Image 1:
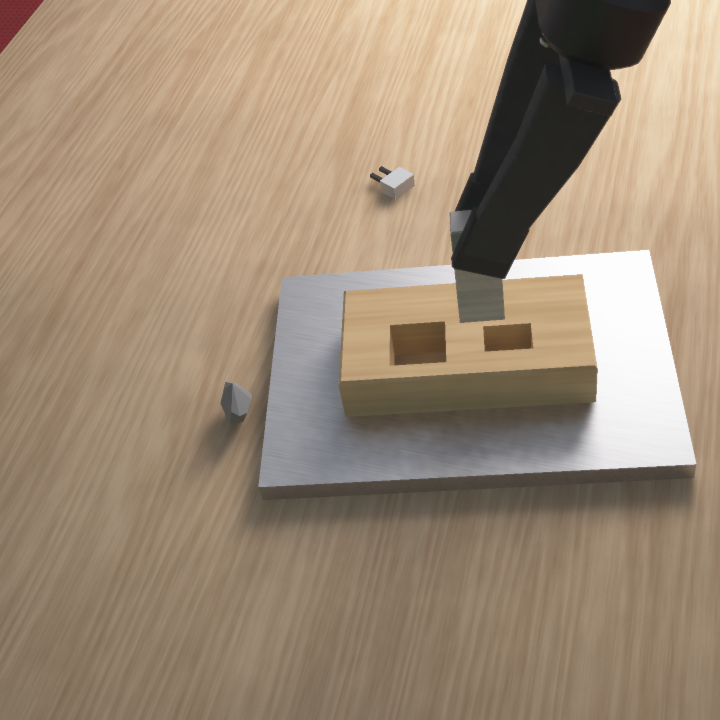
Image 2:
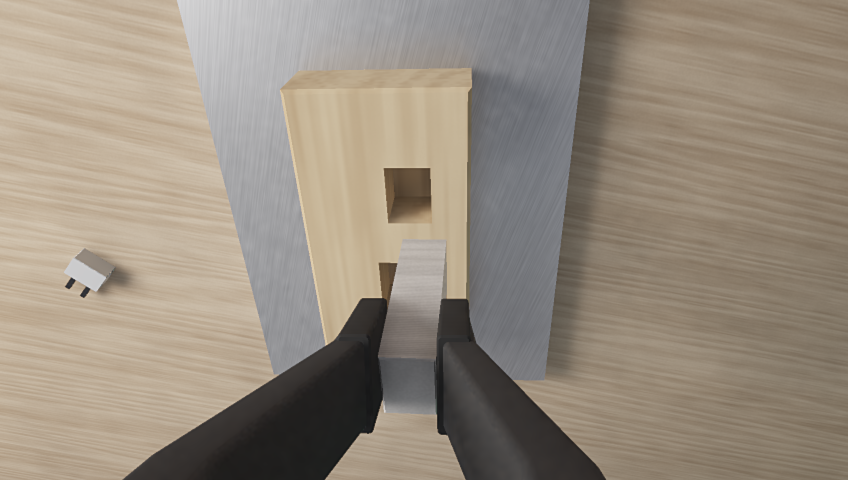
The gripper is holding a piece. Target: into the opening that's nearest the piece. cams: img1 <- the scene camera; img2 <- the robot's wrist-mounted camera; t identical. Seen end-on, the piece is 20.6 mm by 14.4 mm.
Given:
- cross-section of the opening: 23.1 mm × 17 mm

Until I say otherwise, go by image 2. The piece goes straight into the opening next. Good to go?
No. Shift the piece 9.6 mm left and 10.3 mm towards the camera. Then slide it straight in.
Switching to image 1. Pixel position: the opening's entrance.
(507, 337)
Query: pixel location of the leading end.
(481, 311)
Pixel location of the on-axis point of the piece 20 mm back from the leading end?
(479, 279)
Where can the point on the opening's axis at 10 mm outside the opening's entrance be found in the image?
(507, 322)
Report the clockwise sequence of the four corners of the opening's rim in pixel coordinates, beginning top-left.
(483, 326), (530, 323), (533, 348), (484, 351)
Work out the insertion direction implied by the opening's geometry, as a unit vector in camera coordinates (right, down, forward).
[0.13, 0.67, 0.73]
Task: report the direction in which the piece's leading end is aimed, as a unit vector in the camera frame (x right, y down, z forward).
[0.14, 0.68, 0.72]
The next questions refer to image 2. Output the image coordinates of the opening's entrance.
(408, 196)
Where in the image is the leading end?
(425, 263)
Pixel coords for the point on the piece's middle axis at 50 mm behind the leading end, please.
(410, 375)
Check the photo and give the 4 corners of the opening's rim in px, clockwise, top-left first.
(383, 168), (430, 168), (432, 223), (388, 223)
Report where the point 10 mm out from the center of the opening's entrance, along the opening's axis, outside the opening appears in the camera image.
(405, 209)
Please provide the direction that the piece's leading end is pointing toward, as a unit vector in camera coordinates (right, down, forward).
[0.08, -0.54, 0.84]
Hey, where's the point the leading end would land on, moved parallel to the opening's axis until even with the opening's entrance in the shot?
(430, 223)
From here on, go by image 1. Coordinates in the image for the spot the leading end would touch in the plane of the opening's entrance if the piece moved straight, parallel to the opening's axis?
(484, 350)
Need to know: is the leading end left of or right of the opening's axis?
left
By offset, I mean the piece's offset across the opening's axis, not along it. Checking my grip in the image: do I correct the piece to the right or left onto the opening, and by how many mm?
Right, 11.6 mm
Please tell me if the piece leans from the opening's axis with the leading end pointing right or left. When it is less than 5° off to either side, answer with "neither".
neither
